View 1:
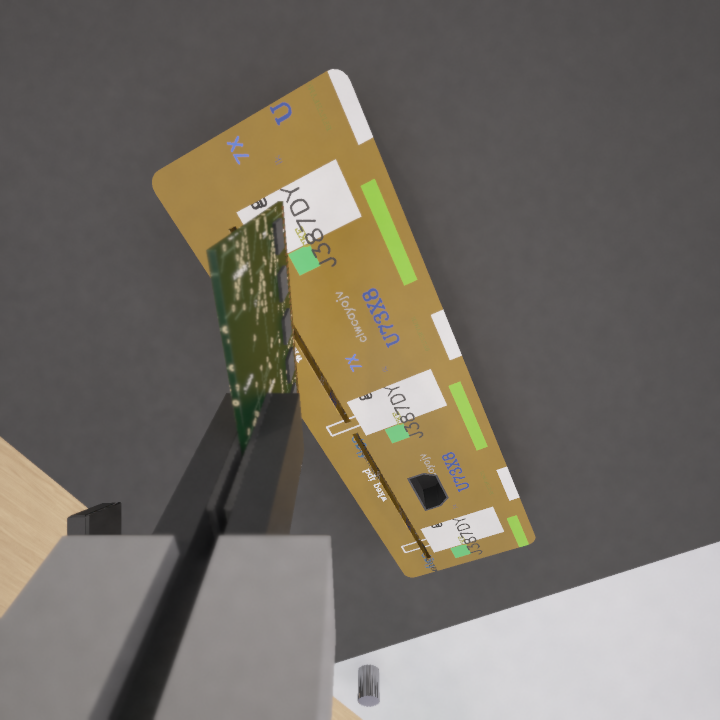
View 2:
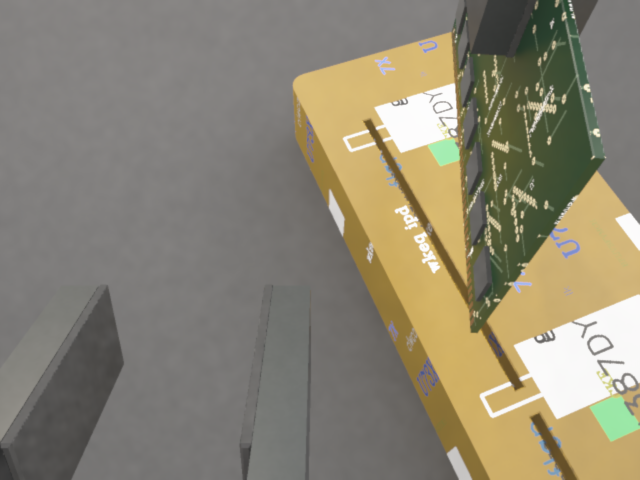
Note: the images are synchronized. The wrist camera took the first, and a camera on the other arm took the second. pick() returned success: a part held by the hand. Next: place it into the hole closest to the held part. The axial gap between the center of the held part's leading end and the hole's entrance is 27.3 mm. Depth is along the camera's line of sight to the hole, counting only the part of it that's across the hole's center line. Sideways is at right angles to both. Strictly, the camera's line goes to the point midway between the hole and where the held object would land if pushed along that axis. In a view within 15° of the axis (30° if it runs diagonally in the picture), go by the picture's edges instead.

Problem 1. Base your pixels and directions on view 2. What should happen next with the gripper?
Turn the part 25° counterclockwise, as seen from its tail end. Move the part 0.92 cm to the near side. Then slide it straight in.
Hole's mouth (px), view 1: (296, 336)
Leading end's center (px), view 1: (293, 345)
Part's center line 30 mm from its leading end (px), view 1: (278, 389)
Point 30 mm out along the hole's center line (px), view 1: (284, 370)
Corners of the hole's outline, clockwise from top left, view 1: (231, 233), (237, 230), (349, 419), (344, 421)
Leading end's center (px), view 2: (462, 160)
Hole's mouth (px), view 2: (433, 236)
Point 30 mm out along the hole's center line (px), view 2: (453, 179)
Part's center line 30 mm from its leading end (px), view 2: (492, 80)
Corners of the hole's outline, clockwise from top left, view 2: (364, 123), (372, 121), (521, 381), (512, 385)
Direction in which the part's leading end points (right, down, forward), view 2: [-0.01, 0.49, 0.87]
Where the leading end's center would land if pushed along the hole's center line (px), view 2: (443, 213)
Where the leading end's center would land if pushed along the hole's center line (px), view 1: (303, 318)

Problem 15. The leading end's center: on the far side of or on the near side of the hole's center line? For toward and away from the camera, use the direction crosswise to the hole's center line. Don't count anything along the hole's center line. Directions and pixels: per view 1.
Near side

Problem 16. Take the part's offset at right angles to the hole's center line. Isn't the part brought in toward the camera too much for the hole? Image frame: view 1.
Yes
